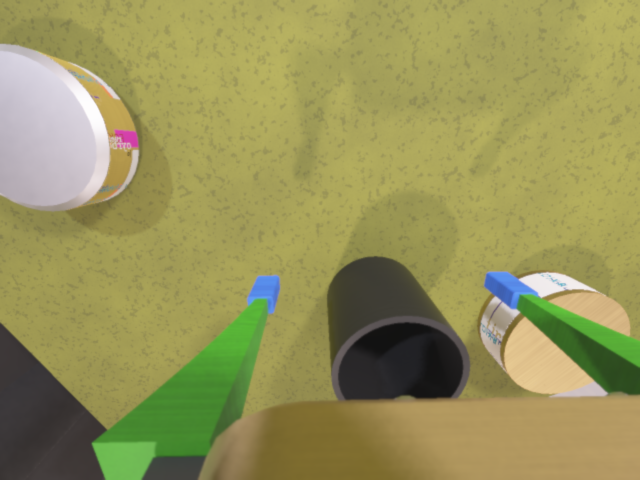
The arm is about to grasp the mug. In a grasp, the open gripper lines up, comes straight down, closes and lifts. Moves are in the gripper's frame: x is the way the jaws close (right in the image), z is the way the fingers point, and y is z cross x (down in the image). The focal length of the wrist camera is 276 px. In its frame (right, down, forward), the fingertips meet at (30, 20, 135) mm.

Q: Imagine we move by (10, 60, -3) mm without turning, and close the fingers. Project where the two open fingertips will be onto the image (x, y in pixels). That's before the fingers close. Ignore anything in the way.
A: (304, 384) and (487, 381)

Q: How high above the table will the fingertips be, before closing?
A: 75 mm

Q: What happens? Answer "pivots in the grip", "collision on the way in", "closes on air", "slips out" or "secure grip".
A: secure grip

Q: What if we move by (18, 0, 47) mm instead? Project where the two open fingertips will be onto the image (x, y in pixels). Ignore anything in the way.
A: (316, 248) and (470, 246)

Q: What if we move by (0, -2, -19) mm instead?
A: (273, 300) and (511, 296)
